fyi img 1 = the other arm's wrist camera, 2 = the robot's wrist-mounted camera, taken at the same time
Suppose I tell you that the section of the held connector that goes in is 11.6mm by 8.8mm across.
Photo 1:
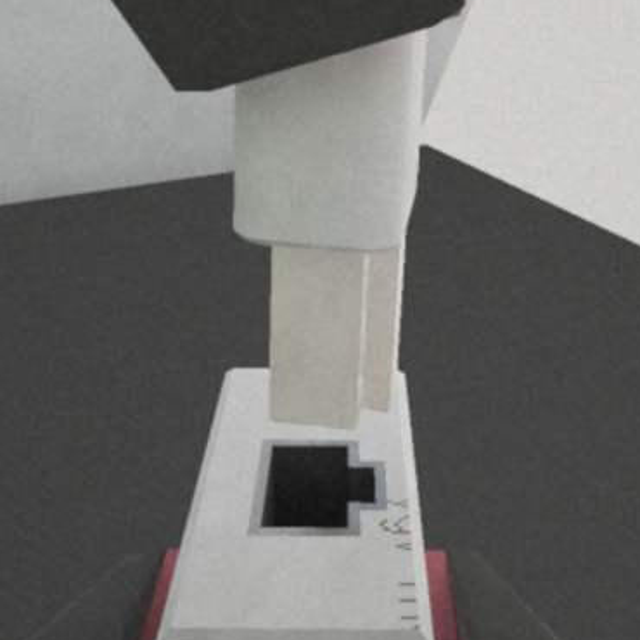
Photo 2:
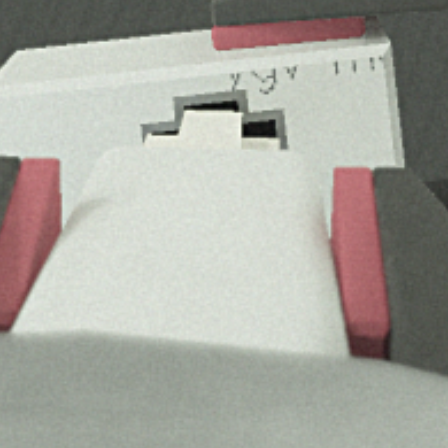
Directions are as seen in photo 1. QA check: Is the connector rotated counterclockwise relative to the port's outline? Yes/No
No
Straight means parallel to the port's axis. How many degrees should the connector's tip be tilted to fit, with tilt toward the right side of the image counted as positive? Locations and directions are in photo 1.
2°
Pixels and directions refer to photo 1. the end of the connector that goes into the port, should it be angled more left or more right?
right
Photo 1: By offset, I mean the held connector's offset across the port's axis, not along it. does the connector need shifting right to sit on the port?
no
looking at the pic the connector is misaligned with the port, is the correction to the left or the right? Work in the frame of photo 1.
to the left
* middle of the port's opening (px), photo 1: [307, 484]
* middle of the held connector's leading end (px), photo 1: [324, 390]
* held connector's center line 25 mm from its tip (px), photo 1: [336, 81]
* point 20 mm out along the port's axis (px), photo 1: [305, 258]
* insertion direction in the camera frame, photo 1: [-0.01, 0.95, 0.31]
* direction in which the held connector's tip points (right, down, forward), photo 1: [-0.04, 0.95, 0.31]
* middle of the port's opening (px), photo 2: [217, 161]
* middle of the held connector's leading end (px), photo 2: [212, 174]
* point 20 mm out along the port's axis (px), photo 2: [209, 234]
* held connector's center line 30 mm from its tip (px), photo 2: [194, 293]
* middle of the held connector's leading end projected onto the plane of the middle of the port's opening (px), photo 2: [215, 147]
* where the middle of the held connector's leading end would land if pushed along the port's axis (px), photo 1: [324, 484]
